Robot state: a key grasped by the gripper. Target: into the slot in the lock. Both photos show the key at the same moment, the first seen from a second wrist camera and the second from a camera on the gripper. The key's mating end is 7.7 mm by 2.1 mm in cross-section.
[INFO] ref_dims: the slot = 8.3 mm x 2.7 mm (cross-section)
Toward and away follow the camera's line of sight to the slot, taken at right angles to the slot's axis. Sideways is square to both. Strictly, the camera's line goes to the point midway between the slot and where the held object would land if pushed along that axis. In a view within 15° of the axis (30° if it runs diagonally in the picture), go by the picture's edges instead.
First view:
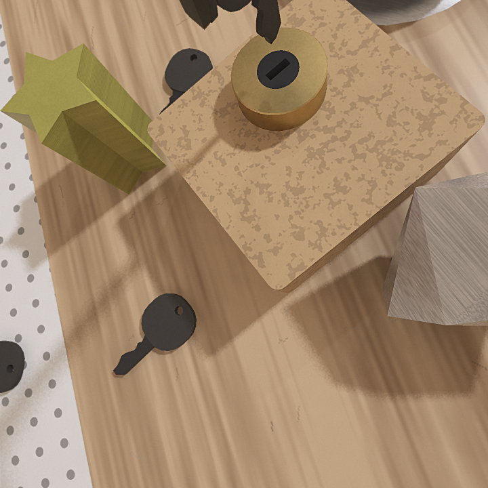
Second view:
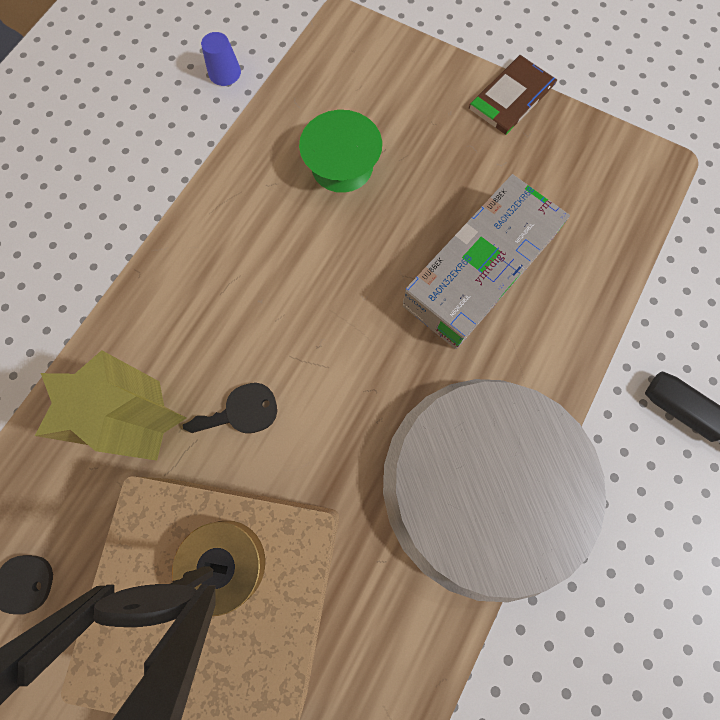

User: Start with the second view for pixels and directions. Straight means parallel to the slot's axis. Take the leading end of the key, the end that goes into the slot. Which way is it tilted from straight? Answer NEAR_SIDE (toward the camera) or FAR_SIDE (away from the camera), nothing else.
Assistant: NEAR_SIDE
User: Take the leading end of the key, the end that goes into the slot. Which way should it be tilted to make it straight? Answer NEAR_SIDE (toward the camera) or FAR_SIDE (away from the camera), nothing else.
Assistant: FAR_SIDE
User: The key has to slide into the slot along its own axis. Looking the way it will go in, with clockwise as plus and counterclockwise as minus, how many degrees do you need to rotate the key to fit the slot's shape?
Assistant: +10°
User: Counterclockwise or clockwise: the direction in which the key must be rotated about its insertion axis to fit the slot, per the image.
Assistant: clockwise
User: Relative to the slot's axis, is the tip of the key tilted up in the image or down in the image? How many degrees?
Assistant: Up, 2°
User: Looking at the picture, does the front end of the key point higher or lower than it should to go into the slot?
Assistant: higher
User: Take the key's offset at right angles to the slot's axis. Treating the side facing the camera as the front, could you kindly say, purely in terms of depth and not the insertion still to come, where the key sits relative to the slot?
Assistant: In front of it
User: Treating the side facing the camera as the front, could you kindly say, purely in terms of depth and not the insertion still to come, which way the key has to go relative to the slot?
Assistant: Toward the back
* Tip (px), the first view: [271, 39]
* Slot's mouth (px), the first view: [277, 69]
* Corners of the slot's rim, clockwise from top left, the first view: [265, 75], [285, 58], [290, 63], [270, 80]
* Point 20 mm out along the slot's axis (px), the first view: [269, 17]
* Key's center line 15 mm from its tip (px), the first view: [262, 2]
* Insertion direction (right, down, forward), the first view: [0.20, 0.17, 0.97]
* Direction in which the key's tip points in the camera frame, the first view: [0.21, -0.02, 0.98]
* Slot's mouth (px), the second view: [215, 568]
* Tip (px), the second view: [206, 569]
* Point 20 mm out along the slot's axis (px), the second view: [197, 577]
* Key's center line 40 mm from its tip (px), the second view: [132, 612]
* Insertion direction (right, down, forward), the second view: [0.00, 0.26, 0.97]
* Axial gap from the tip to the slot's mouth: 11.7 mm
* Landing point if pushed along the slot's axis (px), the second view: [216, 564]
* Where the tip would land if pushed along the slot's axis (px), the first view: [275, 67]
